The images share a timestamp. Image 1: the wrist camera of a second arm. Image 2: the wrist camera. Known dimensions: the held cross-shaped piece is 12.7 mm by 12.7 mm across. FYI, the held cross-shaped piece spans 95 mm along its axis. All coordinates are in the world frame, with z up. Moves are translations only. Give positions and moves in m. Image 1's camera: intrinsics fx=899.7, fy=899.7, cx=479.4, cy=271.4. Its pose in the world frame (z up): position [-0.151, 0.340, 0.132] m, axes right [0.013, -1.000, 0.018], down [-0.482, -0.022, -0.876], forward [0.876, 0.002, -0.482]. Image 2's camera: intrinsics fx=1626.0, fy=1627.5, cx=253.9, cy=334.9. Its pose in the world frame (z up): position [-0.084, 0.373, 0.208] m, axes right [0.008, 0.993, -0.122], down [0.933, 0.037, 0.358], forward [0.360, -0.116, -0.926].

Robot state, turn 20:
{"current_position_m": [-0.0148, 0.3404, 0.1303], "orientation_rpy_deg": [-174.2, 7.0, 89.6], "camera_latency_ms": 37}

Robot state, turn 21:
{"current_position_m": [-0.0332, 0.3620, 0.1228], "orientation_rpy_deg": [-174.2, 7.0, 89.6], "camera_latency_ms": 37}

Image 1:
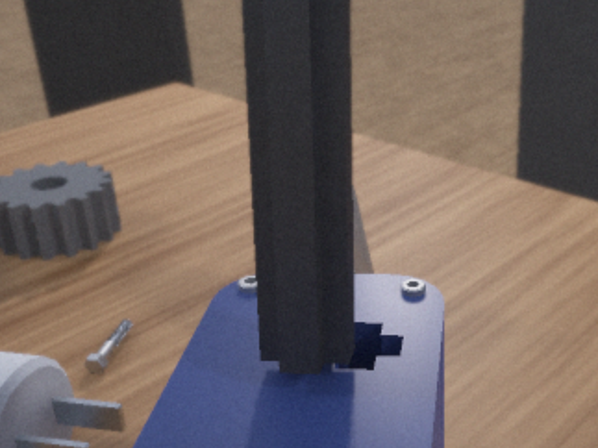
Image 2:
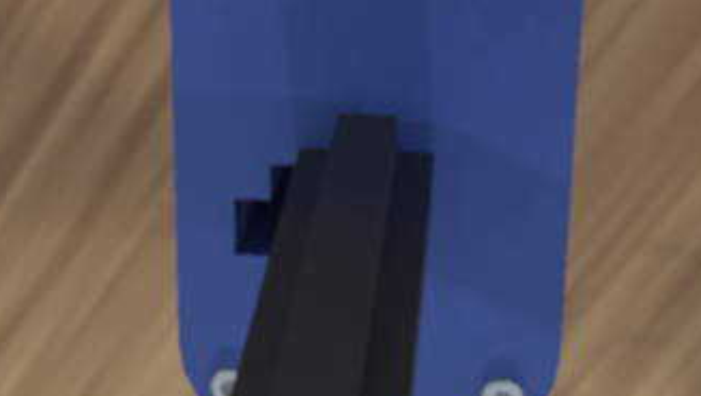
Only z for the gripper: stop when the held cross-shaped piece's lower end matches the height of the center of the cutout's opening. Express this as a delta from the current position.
[0.0000, 0.0000, -0.0023]

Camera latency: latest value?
37 ms
